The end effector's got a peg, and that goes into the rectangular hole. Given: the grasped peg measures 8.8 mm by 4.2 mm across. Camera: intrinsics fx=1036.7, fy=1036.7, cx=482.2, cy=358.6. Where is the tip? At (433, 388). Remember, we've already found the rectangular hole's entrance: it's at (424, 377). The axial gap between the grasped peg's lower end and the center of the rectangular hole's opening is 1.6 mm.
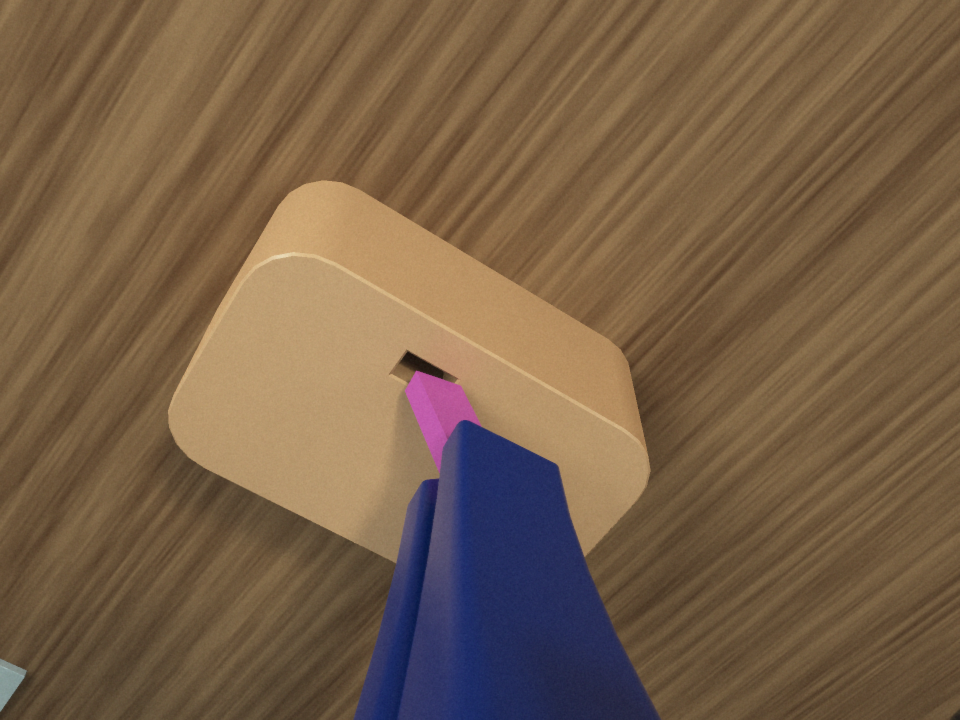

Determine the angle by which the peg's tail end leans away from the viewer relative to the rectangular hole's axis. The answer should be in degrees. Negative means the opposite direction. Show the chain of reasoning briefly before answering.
Tip at (433, 388)
10 mm back along its center line: (448, 421)
If it were straight, that would be at (429, 421)
The difference has a component of 0.2 px away from the viewer
At about 5.2 px/mm, that's 0.2 / 5.2 = 0.0 mm
Its tail end leans asin(0.0 / 10) = 0° that way
Answer: 0
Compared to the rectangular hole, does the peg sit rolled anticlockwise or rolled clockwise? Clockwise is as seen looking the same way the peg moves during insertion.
Anticlockwise
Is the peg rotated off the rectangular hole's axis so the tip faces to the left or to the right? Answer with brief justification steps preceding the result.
Tip at (433, 388)
10 mm back along its center line: (448, 421)
If it were straight, that would be at (429, 421)
The difference has a component of 18.9 px to the right
At about 6.24 px/mm, that's 18.9 / 6.24 = 3.0 mm
Its tail end leans asin(3.0 / 10) = 17° that way, so its tip points to the left
Answer: Left
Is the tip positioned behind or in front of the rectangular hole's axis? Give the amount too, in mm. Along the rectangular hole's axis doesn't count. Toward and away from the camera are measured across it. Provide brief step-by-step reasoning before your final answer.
Tip at (433, 388), rectangular hole at (424, 377)
Gap along the axis ≈ 1.6 mm
Pushed straight in, it lands at (433, 383)
Its miss has a component of 4.3 px away from the viewer
Scale that way ≈ 5.03 px/mm
Offset = 4.3 / 5.03 = 0.9 mm
Answer: Behind, 0.9 mm
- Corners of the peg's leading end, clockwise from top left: (416, 370), (461, 385), (449, 405), (404, 390)
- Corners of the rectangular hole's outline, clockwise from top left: (407, 352), (457, 380), (440, 402), (391, 375)
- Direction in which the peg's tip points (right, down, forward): [-0.29, -0.51, 0.81]
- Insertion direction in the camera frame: [0.01, -0.50, 0.86]
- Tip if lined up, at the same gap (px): (423, 382)
